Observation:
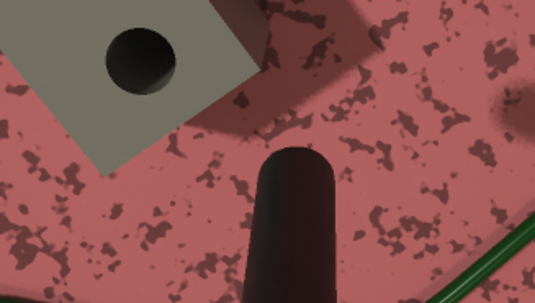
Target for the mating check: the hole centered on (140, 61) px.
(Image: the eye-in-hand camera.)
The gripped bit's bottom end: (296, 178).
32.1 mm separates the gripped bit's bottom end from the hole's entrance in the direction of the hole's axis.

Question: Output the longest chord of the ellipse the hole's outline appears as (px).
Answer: 71 px

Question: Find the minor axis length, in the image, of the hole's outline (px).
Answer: 66 px

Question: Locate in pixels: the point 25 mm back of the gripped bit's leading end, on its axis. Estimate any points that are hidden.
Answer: (291, 265)

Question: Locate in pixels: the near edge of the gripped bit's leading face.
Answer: (306, 151)

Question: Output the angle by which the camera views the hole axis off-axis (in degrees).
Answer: 16°

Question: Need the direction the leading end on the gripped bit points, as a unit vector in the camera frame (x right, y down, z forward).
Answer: [-0.07, -0.33, 0.94]

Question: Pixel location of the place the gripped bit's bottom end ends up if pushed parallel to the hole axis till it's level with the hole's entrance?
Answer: (300, 114)

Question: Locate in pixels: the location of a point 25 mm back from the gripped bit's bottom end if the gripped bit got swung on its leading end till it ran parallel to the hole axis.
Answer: (292, 247)

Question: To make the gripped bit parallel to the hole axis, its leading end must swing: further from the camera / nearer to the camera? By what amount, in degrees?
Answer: Further, 5°

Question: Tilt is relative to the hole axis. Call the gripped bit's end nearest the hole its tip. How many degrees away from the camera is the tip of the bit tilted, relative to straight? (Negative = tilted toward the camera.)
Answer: -5°

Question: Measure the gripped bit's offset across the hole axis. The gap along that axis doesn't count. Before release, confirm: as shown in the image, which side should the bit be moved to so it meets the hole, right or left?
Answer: Left

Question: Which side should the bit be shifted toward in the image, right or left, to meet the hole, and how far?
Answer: Left, 28 mm

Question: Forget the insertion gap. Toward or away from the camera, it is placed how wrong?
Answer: Too far away from the camera

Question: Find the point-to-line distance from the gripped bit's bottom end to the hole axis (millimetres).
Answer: 28 mm
